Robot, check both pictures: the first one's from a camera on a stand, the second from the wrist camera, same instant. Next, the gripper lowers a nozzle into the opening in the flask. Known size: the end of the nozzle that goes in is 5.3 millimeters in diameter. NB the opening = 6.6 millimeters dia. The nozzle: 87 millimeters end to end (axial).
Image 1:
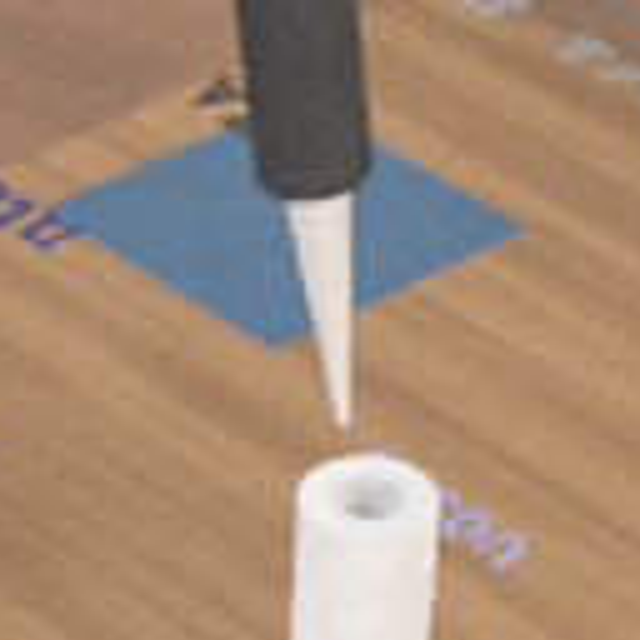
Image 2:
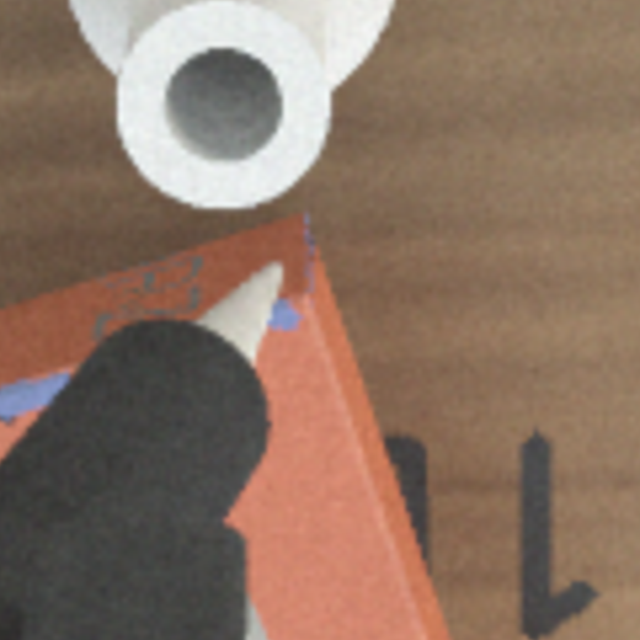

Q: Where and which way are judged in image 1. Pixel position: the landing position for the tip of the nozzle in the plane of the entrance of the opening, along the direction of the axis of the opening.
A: x=337, y=538
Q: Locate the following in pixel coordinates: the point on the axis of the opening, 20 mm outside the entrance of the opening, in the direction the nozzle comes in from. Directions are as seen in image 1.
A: x=382, y=288
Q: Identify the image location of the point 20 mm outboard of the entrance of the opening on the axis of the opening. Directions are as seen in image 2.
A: x=217, y=211
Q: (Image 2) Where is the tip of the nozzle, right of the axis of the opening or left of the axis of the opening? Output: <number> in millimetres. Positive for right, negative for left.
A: 3.0
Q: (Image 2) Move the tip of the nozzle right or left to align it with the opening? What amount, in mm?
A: 3.0 mm left
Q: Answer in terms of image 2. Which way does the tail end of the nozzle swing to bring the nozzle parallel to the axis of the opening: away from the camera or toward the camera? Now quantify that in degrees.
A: 1° toward
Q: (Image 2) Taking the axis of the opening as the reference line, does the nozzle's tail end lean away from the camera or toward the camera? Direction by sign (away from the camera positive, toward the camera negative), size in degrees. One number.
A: 1
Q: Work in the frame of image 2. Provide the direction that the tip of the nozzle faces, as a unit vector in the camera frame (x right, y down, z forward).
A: [0.24, -0.37, 0.90]
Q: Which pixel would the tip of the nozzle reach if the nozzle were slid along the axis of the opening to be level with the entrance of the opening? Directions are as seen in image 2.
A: x=273, y=209
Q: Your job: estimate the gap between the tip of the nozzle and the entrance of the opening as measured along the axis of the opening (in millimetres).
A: 11.4
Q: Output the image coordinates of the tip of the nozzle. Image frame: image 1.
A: x=343, y=421
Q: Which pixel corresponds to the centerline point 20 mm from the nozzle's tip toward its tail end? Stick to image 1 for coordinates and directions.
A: x=316, y=183
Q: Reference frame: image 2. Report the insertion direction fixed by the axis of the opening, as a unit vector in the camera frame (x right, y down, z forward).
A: [0.02, -0.37, 0.93]
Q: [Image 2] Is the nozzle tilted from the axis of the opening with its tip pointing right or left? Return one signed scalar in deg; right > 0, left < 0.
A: 13
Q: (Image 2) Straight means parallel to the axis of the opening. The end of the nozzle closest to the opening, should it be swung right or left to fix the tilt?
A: It should be swung left.
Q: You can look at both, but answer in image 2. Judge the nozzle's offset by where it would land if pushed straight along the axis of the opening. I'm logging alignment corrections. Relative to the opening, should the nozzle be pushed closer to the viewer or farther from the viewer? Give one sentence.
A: It should be pushed closer to the viewer.
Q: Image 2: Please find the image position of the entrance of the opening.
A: x=223, y=105
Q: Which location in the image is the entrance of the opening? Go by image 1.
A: x=368, y=497
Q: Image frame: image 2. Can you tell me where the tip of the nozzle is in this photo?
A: x=274, y=273
